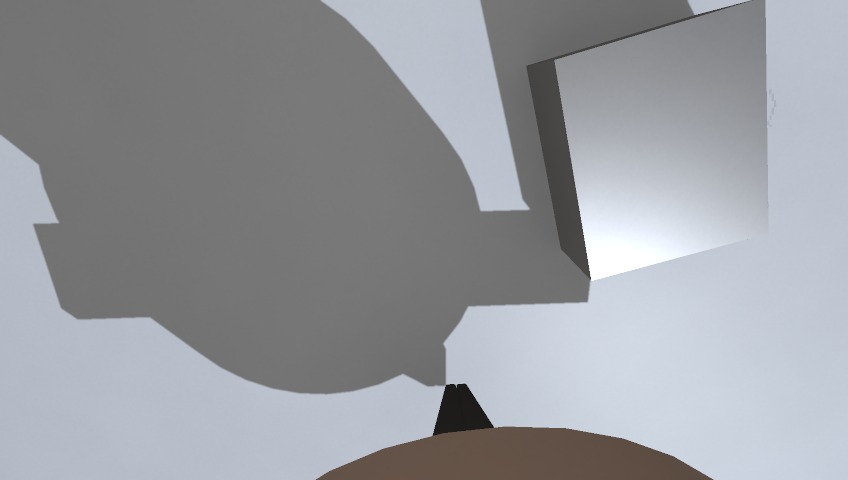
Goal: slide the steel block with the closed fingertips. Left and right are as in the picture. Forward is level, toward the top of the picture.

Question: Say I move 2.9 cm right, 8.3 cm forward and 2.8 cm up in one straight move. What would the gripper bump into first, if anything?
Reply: Nothing

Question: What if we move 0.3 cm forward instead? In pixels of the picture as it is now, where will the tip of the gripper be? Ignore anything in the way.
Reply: (456, 392)
